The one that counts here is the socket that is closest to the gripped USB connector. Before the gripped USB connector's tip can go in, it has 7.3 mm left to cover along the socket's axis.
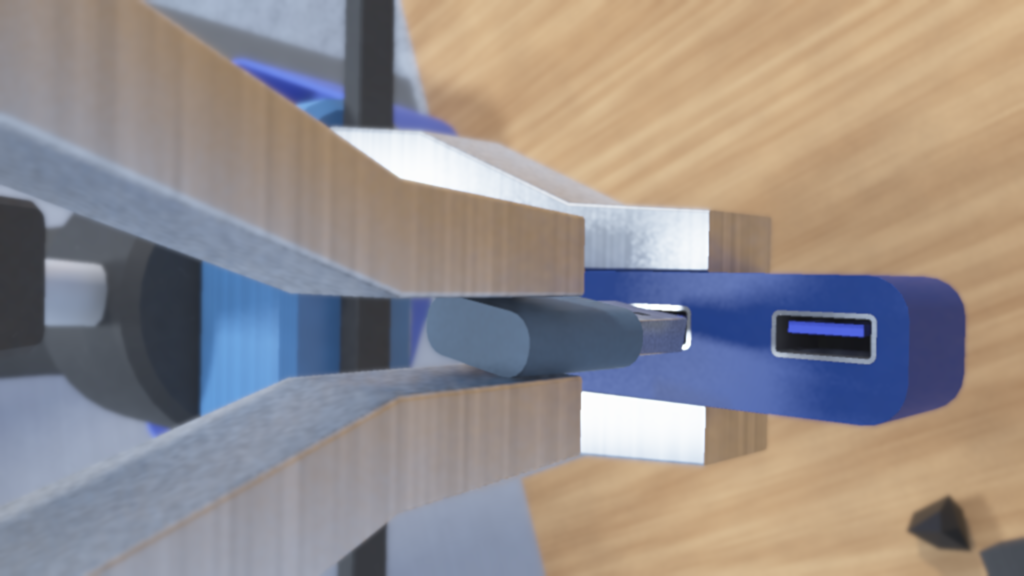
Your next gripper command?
Twist the gripped USB connector 9 degrees counterclockwise, as seen from its back end. Move the gripped USB connector 4.7 mm away from the camera. Then push it straight in.
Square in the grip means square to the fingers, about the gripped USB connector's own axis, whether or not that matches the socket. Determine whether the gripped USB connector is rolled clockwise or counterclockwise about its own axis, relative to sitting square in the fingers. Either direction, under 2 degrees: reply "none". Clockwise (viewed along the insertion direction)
Clockwise
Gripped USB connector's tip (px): x=647, y=325
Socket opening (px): x=650, y=325
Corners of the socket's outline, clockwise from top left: x=615, y=307, x=687, y=310, x=686, y=345, x=614, y=339
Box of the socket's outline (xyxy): [614, 307, 687, 345]
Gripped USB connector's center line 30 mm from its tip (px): x=486, y=333
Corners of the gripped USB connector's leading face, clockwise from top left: x=614, y=300, x=688, y=318, x=683, y=352, x=609, y=332
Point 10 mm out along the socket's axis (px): x=606, y=327
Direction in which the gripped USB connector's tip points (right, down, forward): [0.69, 0.00, 0.73]
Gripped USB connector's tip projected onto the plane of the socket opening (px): x=678, y=324
